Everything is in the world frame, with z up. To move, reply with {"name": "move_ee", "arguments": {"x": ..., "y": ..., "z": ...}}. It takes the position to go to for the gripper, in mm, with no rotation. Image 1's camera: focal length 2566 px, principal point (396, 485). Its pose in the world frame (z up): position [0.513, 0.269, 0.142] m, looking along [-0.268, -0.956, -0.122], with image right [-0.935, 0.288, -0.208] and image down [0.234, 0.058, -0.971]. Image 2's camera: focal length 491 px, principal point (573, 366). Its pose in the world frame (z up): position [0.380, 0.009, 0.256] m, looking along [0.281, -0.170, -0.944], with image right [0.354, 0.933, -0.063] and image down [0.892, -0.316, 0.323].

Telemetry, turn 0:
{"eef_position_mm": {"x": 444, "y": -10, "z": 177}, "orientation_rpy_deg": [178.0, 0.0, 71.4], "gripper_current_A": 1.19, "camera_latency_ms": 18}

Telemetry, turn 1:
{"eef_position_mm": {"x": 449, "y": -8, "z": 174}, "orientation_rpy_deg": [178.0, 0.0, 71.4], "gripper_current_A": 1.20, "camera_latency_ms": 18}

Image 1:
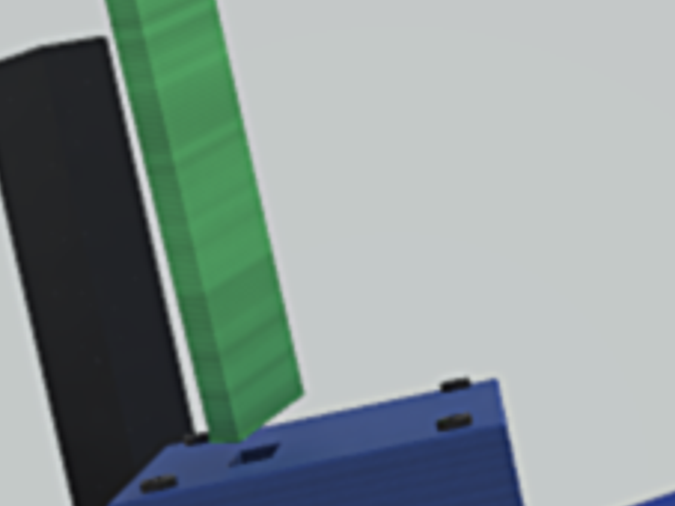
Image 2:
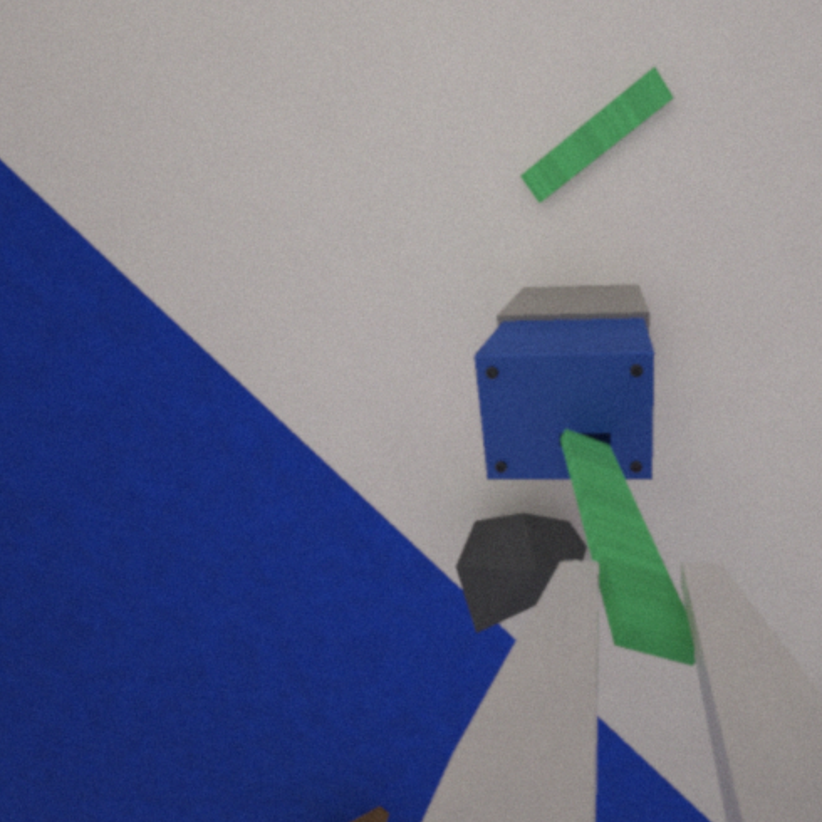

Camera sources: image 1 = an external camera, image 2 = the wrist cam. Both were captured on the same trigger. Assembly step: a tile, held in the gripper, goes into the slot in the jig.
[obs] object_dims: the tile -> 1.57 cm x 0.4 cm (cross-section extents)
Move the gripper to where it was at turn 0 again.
{"name": "move_ee", "arguments": {"x": 444, "y": -10, "z": 177}}
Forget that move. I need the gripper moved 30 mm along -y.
{"name": "move_ee", "arguments": {"x": 449, "y": -38, "z": 174}}
